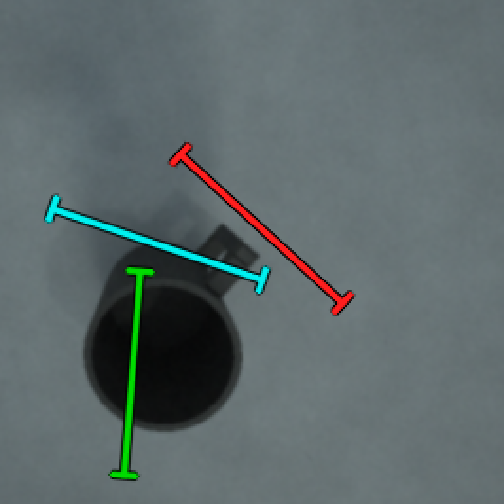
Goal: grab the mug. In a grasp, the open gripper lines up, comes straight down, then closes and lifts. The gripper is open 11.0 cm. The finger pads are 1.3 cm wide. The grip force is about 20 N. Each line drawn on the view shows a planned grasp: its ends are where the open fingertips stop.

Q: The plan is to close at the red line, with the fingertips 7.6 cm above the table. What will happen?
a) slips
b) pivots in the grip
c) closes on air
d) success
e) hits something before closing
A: c
